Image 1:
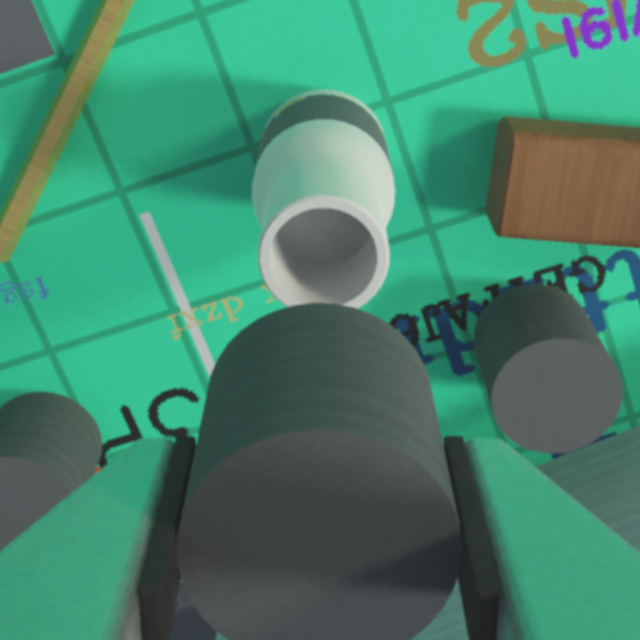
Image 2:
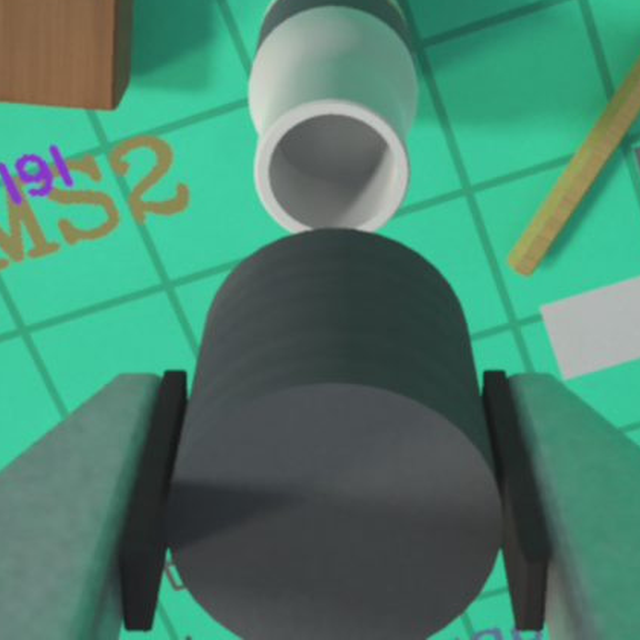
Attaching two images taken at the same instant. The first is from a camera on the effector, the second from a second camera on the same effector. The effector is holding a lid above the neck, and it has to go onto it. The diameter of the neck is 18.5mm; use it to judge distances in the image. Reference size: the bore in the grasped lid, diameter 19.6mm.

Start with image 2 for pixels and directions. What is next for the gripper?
It's lined up and straight, so slide it straight on.
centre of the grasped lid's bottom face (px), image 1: (319, 403)
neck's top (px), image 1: (323, 258)
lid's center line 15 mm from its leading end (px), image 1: (319, 492)
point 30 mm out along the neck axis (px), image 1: (323, 364)
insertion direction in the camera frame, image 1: [0.00, -0.31, 0.95]
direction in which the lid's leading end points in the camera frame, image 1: [0.00, -0.31, 0.95]
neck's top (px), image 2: (332, 173)
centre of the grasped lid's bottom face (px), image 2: (335, 346)
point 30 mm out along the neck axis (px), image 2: (331, 303)
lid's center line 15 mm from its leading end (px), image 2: (334, 454)
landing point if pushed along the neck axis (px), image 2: (336, 172)
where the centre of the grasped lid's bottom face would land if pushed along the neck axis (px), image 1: (320, 259)
